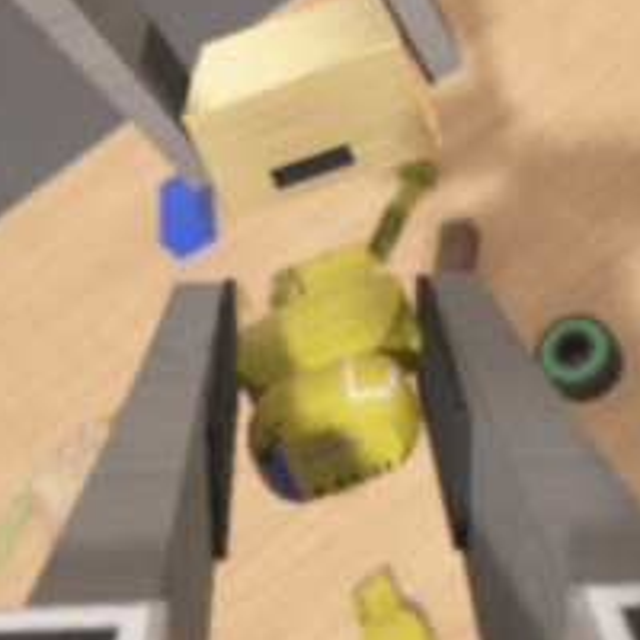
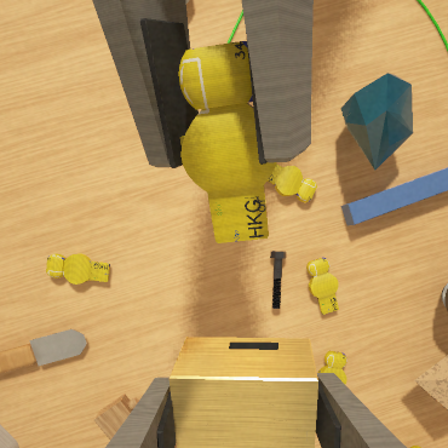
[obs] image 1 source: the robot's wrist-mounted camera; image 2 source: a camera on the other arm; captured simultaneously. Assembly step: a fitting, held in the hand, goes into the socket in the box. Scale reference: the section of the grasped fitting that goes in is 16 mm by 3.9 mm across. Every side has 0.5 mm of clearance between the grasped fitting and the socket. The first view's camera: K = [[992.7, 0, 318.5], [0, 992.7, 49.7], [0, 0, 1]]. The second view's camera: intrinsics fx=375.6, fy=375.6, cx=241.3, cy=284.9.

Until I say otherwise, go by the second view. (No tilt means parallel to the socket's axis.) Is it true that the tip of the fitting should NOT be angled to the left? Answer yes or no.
no

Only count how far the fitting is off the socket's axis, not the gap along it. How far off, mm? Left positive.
3 mm

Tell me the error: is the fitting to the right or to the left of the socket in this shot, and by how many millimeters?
To the left, 3 millimeters

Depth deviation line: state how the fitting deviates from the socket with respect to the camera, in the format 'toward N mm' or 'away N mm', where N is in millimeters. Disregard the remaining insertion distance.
toward 2 mm

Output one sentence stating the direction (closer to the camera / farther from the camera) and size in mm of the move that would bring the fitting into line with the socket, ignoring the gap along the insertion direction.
Move it 2 mm farther from the camera.

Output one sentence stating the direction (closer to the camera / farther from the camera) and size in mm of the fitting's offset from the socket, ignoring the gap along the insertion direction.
The fitting is 2 mm closer to the camera.

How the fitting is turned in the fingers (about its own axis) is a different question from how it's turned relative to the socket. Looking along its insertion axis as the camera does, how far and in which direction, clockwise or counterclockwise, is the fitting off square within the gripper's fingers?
It's 21° counterclockwise off square in the fingers.

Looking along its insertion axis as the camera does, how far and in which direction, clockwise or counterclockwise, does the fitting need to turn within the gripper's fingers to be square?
It needs to turn 21° clockwise in the fingers.

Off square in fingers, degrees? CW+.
-21°

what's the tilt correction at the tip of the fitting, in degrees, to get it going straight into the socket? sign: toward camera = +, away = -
+7°
